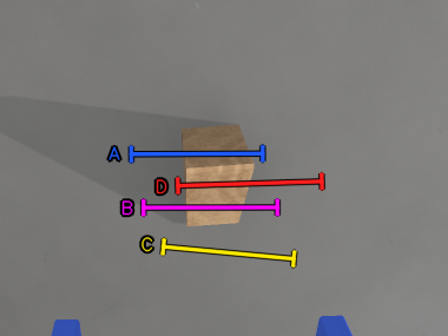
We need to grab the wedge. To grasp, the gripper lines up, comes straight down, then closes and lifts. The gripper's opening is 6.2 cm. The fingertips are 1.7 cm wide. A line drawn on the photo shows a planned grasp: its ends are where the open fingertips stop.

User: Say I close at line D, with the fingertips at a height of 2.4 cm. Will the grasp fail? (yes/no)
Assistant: no
